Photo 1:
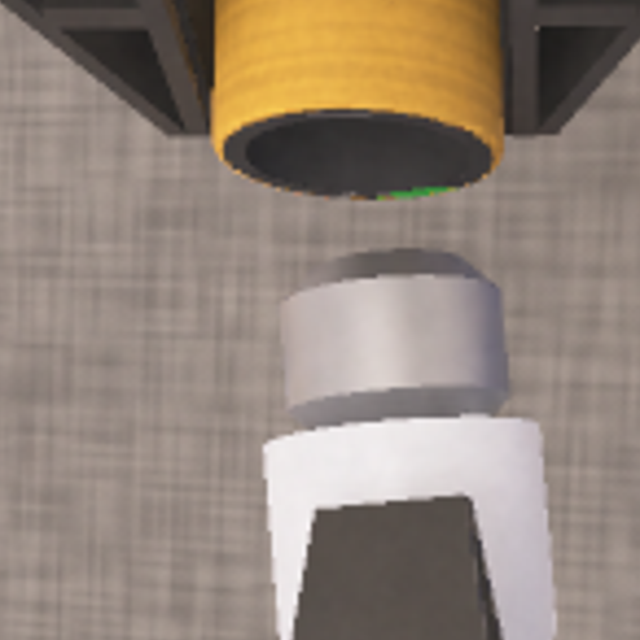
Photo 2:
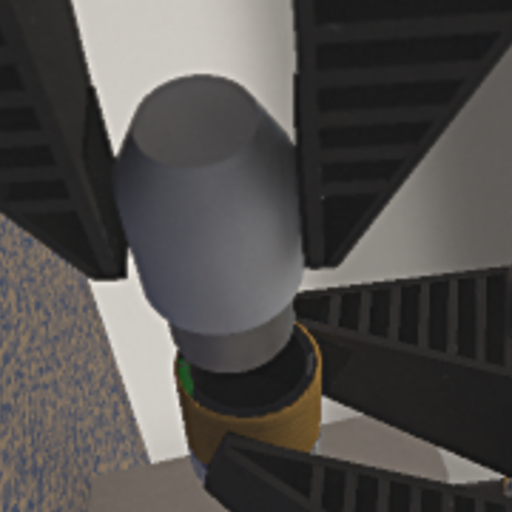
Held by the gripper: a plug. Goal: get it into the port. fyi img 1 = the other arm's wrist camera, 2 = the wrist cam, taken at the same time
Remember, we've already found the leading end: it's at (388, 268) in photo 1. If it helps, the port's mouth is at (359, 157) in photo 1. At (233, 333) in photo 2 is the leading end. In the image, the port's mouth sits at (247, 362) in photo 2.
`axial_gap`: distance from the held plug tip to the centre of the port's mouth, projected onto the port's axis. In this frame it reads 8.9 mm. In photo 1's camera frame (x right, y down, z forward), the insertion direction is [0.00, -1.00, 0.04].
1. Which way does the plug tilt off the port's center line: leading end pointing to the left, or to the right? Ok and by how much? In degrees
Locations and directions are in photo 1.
left, 5°

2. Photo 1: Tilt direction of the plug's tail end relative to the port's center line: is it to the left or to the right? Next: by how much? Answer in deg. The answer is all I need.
right, 5°

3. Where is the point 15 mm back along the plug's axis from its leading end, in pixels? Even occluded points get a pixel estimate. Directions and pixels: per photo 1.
(403, 449)

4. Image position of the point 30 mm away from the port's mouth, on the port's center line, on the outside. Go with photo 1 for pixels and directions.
(357, 523)

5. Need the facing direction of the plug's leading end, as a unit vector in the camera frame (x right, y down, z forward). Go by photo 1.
[-0.08, -1.00, 0.01]

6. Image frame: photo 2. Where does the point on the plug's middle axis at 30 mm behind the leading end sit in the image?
(205, 174)

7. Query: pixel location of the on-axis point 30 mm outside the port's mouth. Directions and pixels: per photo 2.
(232, 206)

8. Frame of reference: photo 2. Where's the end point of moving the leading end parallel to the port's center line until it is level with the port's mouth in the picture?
(238, 372)

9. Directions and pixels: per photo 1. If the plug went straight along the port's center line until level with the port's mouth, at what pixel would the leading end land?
(388, 162)

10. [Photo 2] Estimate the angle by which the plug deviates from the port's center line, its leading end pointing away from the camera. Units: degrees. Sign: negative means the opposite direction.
4

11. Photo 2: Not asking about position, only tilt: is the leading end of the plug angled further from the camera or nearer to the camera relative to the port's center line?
further

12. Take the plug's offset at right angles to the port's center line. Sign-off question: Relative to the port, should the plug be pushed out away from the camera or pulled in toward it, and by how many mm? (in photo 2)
Out away from the camera, 2.0 mm

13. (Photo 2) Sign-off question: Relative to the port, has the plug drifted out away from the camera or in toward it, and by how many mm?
In toward the camera, 2.0 mm
